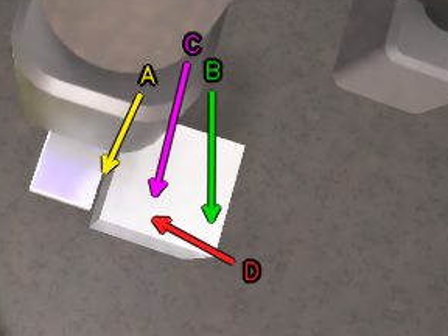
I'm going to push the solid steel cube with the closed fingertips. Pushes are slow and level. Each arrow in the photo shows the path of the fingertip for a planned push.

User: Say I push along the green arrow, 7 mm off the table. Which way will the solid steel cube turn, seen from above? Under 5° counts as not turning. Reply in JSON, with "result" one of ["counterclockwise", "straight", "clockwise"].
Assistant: {"result": "clockwise"}
